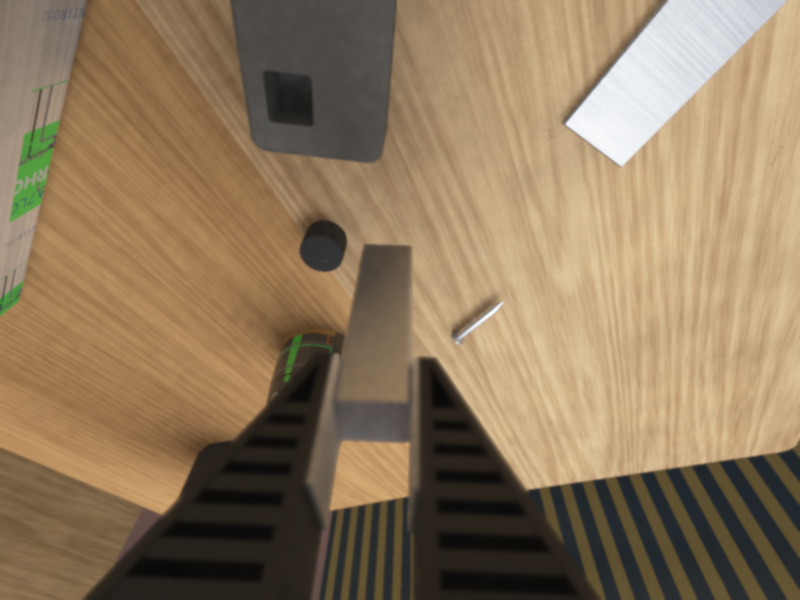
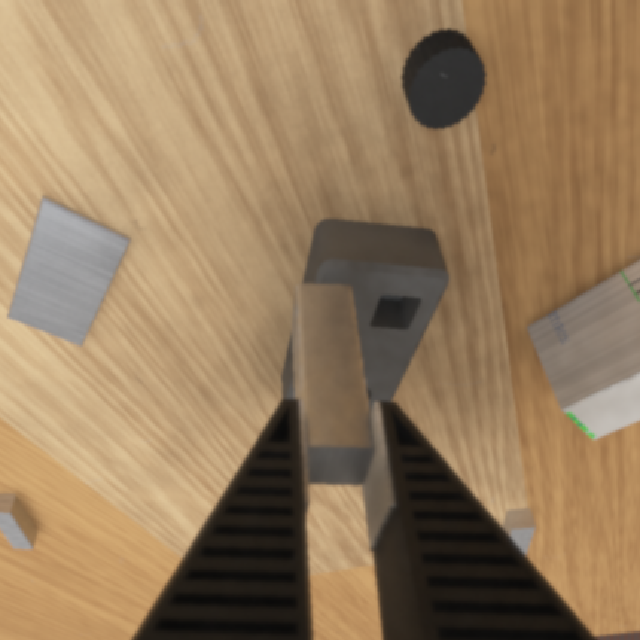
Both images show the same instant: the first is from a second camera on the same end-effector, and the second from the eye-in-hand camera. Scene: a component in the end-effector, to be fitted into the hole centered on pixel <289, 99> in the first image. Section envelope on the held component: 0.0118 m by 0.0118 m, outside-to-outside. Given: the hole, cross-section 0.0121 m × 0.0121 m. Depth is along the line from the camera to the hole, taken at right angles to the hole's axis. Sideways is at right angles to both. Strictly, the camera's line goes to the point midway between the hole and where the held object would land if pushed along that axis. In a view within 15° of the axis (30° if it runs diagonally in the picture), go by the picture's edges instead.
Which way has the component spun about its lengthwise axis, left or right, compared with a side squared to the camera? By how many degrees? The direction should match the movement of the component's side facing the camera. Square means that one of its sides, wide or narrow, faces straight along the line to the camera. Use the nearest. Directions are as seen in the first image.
Left, 4°

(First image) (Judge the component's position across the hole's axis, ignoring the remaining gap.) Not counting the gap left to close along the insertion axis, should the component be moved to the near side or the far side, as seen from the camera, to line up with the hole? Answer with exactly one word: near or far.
near

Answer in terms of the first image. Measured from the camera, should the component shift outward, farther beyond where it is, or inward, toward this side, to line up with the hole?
Inward

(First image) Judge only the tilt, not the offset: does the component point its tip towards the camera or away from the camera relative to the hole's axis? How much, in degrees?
0°
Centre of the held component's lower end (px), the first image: x=387, y=265
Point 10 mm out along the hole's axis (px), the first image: x=278, y=110
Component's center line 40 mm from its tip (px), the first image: x=373, y=413
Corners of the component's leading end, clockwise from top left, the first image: x=362, y=243, x=413, y=245, x=411, y=285, x=364, y=283
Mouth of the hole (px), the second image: x=395, y=312
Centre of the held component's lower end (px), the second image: x=320, y=306
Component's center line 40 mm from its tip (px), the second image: x=334, y=458
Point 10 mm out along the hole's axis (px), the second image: x=400, y=336
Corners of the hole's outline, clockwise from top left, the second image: x=380, y=294, x=422, y=298, x=408, y=330, x=368, y=326
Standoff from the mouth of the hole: 0.0323 m
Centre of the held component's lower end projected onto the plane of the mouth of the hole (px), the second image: x=313, y=222
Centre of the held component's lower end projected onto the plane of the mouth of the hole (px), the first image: x=393, y=203

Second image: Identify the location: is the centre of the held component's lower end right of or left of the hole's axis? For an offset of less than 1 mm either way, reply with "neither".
Left

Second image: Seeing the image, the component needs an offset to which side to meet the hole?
The right
